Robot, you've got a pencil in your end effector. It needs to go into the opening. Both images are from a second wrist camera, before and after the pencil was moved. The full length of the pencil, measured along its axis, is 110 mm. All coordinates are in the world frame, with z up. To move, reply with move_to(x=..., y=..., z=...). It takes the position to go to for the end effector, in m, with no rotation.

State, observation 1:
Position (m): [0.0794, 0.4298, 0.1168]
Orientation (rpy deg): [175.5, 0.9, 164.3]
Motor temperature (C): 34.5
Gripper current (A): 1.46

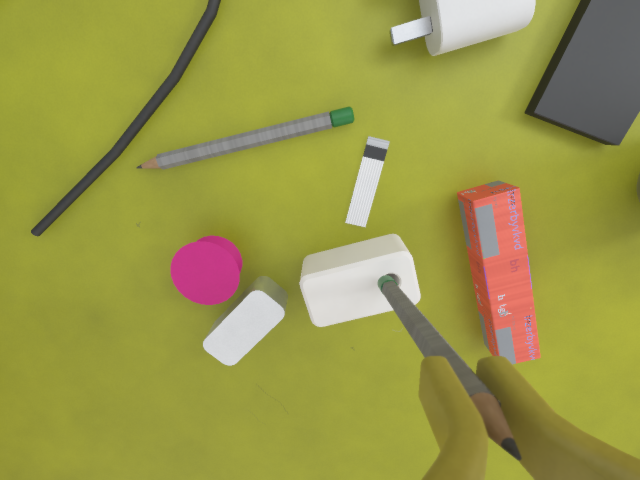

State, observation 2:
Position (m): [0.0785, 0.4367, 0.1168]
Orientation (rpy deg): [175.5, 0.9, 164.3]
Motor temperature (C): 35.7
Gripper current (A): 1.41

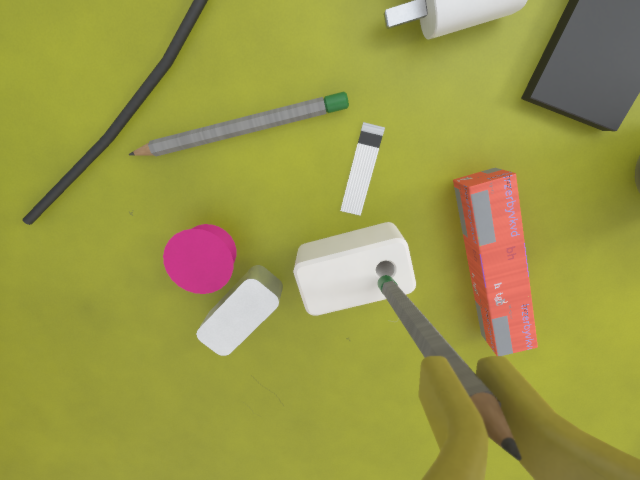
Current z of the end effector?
0.1168
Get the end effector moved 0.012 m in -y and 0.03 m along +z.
move_to(x=0.0785, y=0.4247, z=0.1468)
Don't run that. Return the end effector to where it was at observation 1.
move_to(x=0.0794, y=0.4298, z=0.1168)
